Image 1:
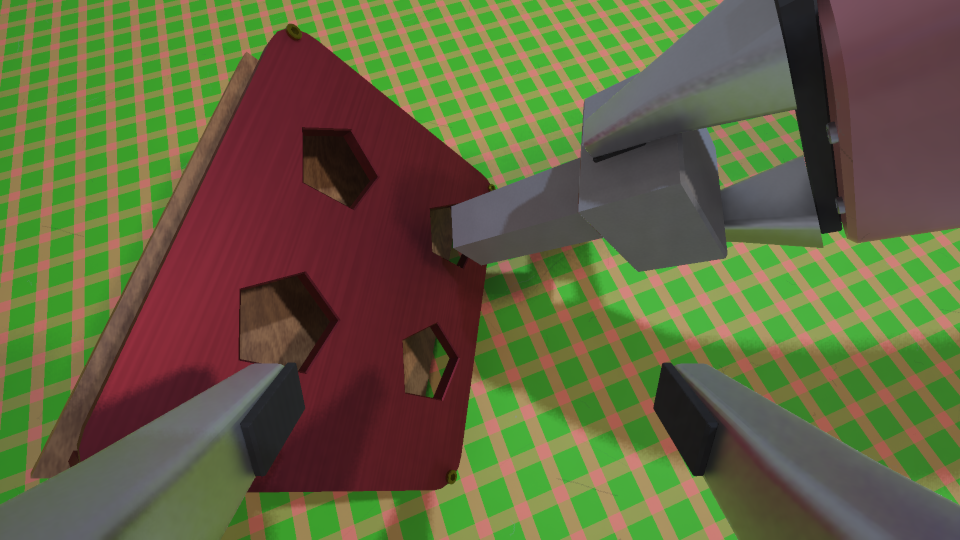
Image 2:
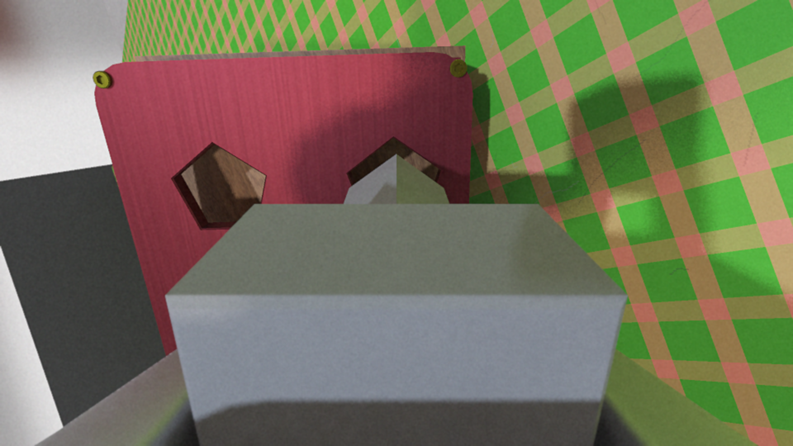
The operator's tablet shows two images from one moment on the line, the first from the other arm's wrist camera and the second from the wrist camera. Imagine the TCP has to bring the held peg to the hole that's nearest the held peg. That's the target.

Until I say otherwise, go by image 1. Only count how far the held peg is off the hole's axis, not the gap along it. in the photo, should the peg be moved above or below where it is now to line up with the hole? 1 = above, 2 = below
1
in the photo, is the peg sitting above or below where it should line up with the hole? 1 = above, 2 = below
2
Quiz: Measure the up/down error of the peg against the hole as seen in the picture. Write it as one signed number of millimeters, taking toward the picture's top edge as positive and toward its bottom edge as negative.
-1.8 mm
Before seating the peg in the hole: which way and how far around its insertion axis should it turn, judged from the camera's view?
counterclockwise 2°
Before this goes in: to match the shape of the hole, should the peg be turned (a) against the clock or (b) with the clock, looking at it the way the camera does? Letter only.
a
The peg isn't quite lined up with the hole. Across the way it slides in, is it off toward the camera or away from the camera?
toward
